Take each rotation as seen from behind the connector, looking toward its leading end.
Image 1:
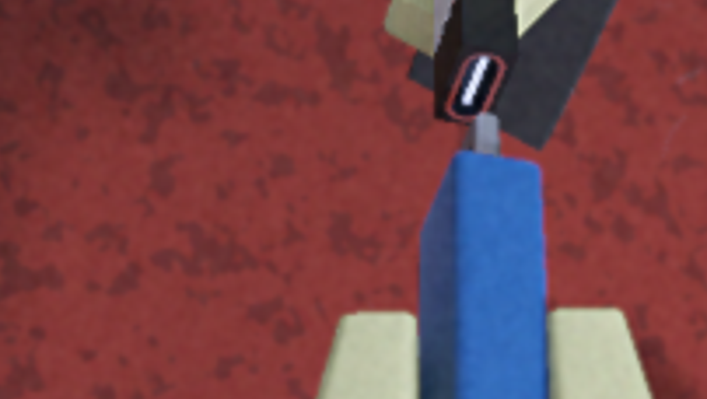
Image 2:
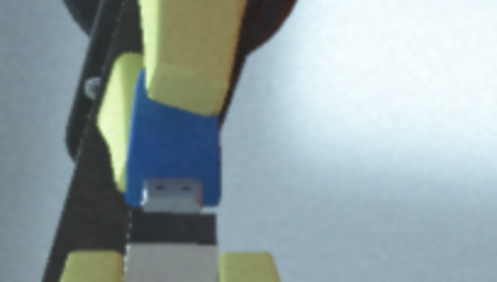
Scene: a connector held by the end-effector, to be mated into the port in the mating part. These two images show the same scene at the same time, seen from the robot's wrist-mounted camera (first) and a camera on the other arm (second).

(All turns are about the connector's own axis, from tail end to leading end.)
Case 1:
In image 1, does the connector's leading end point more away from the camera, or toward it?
Away
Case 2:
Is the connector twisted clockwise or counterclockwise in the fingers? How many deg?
Clockwise, 16.4°
